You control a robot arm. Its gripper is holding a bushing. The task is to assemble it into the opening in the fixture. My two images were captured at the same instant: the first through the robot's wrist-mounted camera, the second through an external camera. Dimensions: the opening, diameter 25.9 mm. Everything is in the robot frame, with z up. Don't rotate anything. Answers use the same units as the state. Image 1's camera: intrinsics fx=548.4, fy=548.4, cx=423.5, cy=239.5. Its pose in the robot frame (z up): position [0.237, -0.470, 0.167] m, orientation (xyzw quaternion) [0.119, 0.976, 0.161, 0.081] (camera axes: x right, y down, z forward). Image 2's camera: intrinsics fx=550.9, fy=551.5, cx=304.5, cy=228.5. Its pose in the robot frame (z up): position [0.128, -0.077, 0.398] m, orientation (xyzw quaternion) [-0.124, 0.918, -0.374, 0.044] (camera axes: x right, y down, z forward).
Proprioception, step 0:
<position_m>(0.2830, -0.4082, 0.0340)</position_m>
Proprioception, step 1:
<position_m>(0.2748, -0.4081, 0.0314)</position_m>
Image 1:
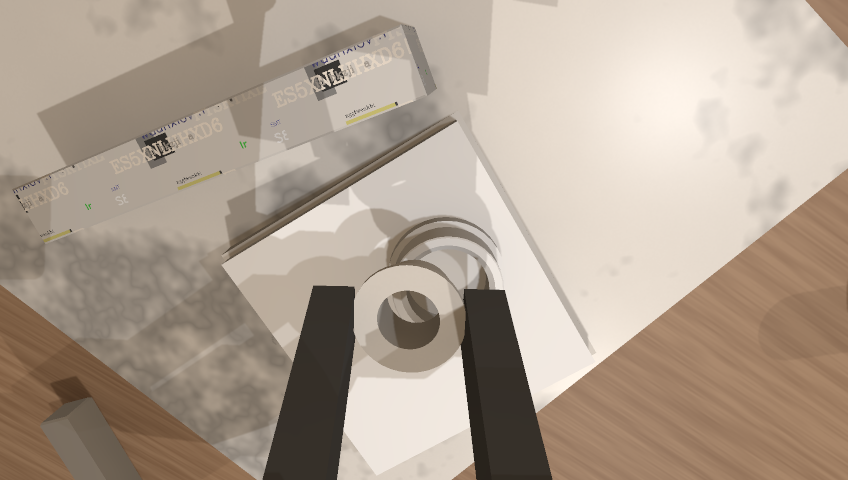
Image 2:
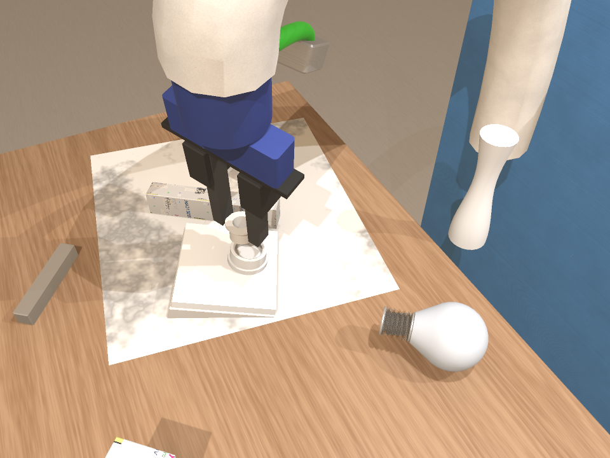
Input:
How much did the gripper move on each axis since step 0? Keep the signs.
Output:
(-0.0082, 0.0001, -0.0026)

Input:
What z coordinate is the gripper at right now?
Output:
0.0314
